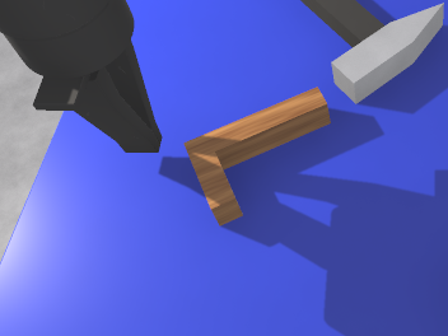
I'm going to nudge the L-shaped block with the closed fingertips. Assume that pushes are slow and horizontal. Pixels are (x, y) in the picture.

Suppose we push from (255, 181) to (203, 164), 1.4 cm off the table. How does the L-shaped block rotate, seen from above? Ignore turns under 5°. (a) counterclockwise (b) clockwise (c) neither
b

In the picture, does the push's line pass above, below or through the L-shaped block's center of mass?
Below it

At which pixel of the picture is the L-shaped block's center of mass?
(248, 148)
